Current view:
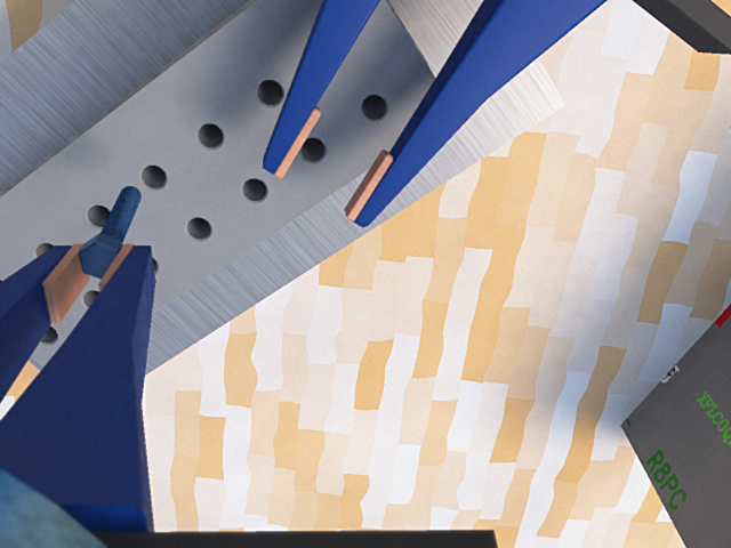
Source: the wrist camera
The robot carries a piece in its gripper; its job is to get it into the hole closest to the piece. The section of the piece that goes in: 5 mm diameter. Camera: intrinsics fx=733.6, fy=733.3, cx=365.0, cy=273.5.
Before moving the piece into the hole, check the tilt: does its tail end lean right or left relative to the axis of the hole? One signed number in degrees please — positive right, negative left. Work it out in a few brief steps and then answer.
Leading end at (131, 195)
30 mm back along its center line: (106, 250)
If it were straight, that would be at (93, 248)
The difference has a component of 11.8 px right
At about 5.01 px/mm, that's 11.8 / 5.01 = 2.4 mm
Its tail end leans asin(2.4 / 30) = 5° that way, so its leading end points left
Final answer: 5

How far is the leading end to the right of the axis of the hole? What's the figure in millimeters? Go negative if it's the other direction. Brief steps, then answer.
Leading end at (131, 195), hole at (153, 177)
Gap along the axis ≈ 19.5 mm
Pushed straight in, it lands at (149, 168)
Its miss has a component of 2.1 px left
Scale that way ≈ 3.84 px/mm
Offset = 2.1 / 3.84 = 0.5 mm
Final answer: -0.5

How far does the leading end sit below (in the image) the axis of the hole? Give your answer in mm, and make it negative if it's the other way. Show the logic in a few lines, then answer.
Leading end at (131, 195), hole at (153, 177)
Gap along the axis ≈ 19.5 mm
Pushed straight in, it lands at (149, 168)
Its miss has a component of 9.6 px toward the top of the picture
Scale that way ≈ 3.66 px/mm
Offset = 9.6 / 3.66 = 2.6 mm
Final answer: -2.6

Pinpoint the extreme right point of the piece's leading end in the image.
(141, 194)

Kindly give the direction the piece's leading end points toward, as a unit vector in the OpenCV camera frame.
[-0.11, -0.47, 0.88]

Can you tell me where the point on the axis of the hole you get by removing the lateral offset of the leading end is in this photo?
(135, 205)
